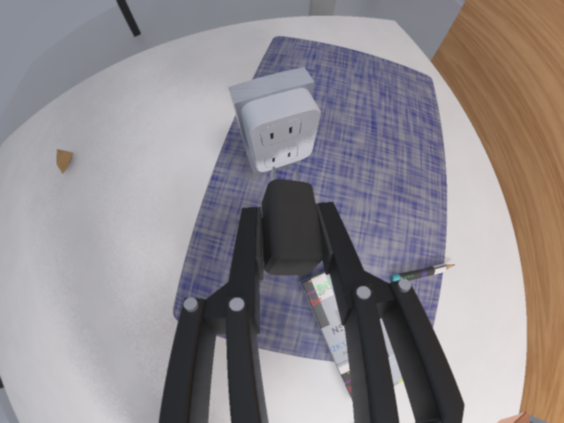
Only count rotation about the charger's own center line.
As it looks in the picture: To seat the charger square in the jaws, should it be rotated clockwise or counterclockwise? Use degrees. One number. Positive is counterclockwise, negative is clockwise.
16.1

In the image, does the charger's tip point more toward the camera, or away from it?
away

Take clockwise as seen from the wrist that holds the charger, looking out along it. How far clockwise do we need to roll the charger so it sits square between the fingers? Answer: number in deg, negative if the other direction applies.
-16.1
